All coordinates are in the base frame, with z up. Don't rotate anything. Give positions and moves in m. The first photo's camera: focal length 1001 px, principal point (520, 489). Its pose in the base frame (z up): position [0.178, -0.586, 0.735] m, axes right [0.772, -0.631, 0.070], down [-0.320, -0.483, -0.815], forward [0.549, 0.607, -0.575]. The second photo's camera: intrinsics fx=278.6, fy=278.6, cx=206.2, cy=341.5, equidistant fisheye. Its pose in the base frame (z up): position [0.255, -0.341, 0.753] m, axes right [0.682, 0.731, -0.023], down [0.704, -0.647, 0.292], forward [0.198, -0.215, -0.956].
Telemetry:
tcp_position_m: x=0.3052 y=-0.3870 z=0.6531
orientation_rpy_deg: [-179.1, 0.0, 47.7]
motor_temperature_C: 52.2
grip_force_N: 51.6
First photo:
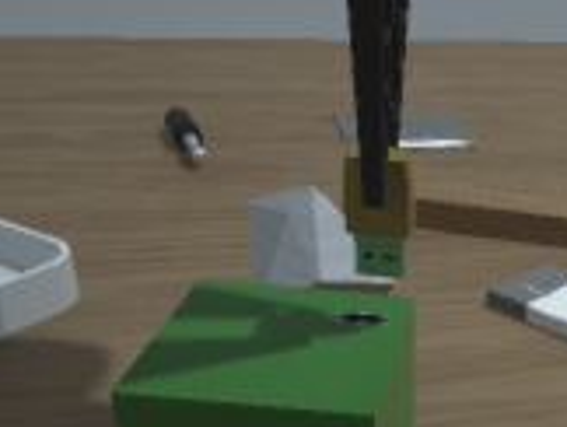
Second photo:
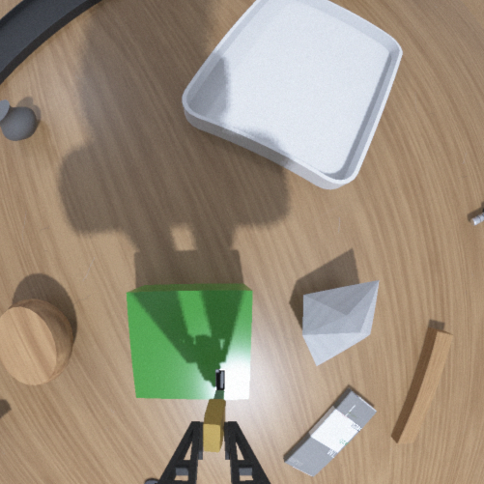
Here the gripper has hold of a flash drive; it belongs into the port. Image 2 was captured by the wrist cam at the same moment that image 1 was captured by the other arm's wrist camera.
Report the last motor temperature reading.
52.2 C
